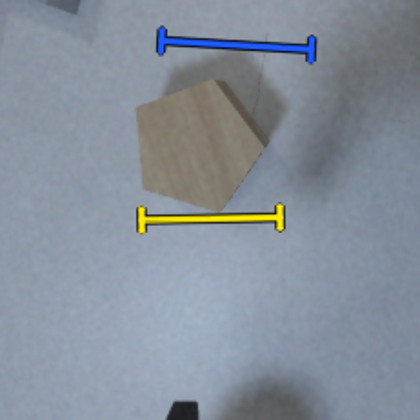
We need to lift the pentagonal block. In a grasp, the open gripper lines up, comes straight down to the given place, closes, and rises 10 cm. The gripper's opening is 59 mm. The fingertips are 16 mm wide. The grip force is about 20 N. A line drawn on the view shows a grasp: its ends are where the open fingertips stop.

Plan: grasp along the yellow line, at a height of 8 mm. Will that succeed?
No.
